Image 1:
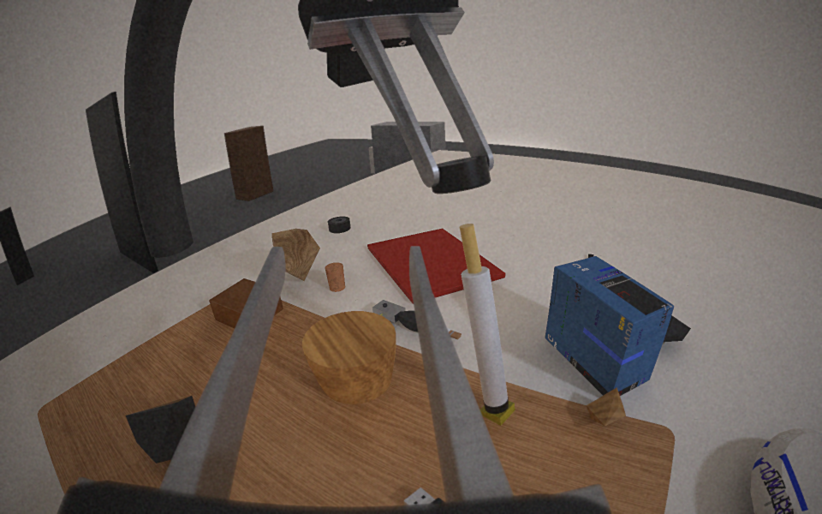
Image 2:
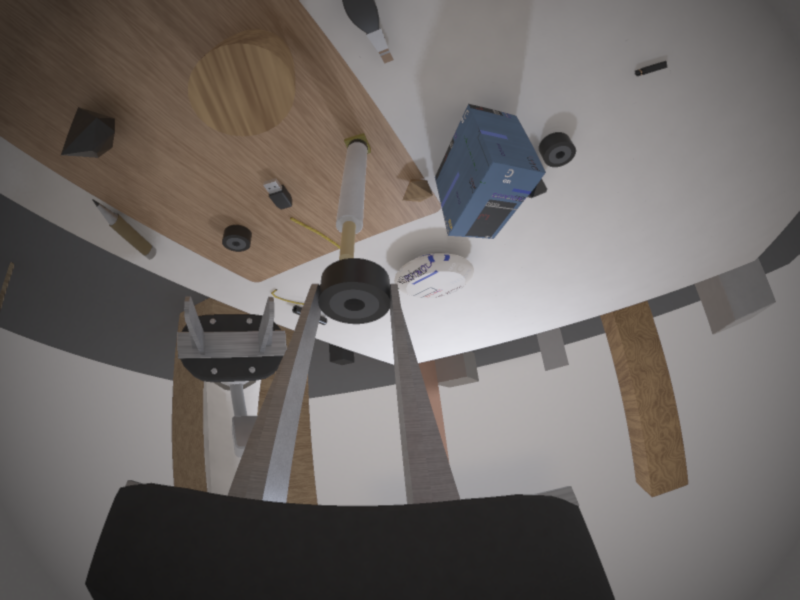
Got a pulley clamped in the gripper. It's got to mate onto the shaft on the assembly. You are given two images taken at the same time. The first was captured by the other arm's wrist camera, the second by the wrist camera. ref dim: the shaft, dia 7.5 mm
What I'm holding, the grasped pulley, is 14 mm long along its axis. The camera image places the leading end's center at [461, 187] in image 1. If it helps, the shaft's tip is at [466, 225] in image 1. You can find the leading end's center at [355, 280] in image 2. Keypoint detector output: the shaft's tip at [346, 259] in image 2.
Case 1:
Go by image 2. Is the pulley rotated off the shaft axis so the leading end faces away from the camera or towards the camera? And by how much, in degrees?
0 degrees
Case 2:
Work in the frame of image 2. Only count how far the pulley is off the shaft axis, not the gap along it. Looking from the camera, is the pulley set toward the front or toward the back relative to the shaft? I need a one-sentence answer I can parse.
It is set toward the front.
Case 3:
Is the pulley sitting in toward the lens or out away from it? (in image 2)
in
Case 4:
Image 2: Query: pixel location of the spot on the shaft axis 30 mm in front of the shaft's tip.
[342, 308]
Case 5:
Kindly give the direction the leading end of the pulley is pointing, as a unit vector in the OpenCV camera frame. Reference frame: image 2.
[-0.07, -0.79, 0.60]
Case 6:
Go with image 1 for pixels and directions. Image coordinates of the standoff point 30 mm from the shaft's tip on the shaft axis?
[455, 168]
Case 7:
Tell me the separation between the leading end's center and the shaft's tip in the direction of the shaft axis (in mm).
18.8
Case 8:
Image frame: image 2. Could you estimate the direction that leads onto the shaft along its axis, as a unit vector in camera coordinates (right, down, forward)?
[-0.07, -0.79, 0.60]
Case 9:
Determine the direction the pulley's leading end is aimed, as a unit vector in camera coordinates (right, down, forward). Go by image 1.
[0.22, 0.94, 0.28]
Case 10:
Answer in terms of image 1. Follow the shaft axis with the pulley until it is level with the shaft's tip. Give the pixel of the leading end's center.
[468, 221]
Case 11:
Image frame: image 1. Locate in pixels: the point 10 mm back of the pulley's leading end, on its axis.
[458, 168]
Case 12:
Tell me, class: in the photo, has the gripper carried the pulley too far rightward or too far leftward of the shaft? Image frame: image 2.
It has carried it too far rightward.
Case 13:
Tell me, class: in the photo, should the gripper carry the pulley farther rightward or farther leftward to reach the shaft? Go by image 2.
It should carry it farther leftward.
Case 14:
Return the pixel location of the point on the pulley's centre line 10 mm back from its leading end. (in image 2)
[354, 298]
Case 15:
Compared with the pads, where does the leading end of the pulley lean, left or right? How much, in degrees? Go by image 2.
0 degrees
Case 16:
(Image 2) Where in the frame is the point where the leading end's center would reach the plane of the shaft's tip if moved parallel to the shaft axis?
[356, 250]
